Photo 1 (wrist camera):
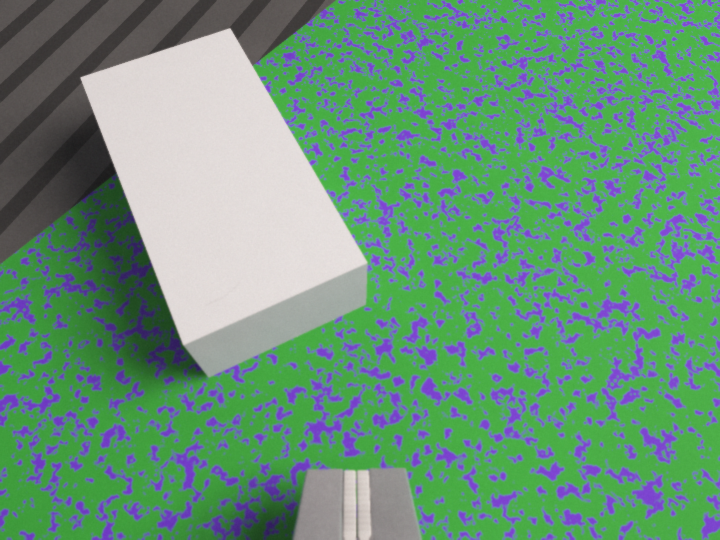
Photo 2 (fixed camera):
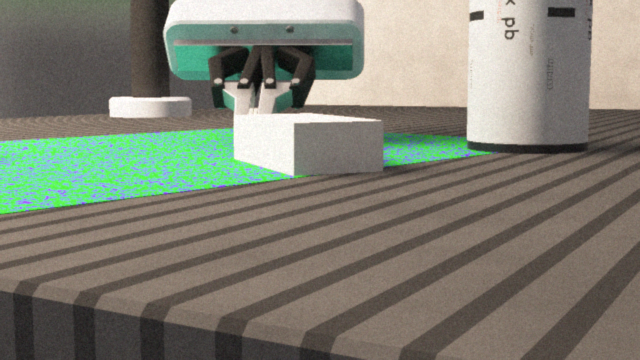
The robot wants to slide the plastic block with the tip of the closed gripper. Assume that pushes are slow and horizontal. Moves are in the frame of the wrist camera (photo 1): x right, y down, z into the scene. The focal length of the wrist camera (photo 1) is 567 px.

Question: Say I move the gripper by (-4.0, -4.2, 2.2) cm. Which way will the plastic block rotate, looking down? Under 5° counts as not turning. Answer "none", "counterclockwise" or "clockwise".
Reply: clockwise

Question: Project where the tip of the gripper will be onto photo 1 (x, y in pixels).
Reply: (186, 277)

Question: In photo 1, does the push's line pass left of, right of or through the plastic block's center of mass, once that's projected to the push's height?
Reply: Left of it

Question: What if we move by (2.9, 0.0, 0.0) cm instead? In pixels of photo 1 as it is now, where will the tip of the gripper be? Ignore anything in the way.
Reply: (502, 492)
